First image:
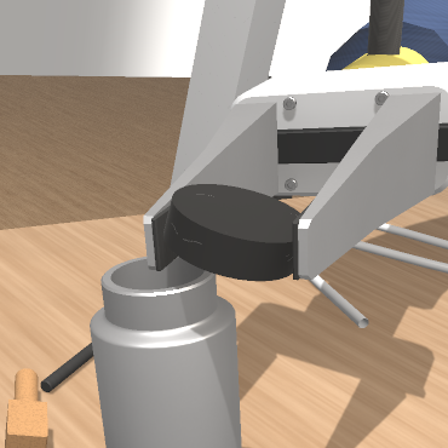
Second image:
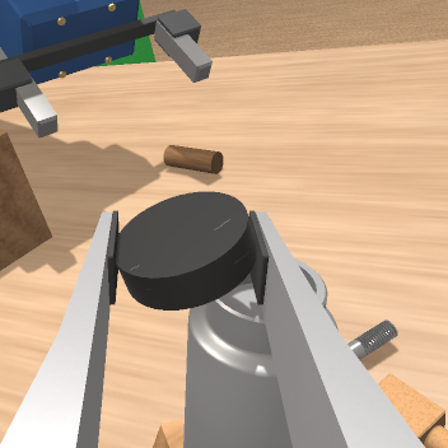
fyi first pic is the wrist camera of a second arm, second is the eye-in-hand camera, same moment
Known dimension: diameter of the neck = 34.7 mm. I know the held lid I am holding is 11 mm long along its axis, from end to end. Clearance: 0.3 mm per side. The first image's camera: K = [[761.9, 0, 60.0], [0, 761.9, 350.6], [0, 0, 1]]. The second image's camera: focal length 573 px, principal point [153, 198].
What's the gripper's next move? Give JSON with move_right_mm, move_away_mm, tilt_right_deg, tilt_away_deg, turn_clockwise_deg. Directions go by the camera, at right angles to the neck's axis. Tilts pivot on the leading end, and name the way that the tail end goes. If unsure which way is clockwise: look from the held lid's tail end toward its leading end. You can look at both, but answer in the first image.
{"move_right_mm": -21.3, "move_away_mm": 7.8, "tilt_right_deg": -17, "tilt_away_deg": 6, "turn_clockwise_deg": 0}
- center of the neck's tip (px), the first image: [157, 272]
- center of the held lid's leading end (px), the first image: [229, 248]
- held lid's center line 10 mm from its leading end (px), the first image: [239, 216]
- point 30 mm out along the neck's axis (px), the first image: [148, 173]
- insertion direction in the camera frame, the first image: [0.14, 0.90, 0.42]
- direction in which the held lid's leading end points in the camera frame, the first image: [-0.15, 0.83, 0.55]
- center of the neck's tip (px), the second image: [266, 282]
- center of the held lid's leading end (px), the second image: [190, 262]
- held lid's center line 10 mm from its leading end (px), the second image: [180, 235]
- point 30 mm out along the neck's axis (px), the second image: [277, 192]
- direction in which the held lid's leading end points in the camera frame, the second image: [0.32, 0.82, 0.48]
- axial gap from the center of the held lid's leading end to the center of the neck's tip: 8 mm
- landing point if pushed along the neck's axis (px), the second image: [189, 285]
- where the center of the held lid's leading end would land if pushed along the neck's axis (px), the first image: [230, 275]
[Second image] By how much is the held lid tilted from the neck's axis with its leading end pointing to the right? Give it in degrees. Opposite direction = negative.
18.0
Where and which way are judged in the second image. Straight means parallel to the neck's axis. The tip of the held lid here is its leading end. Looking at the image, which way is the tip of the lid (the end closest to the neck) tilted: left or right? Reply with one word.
right
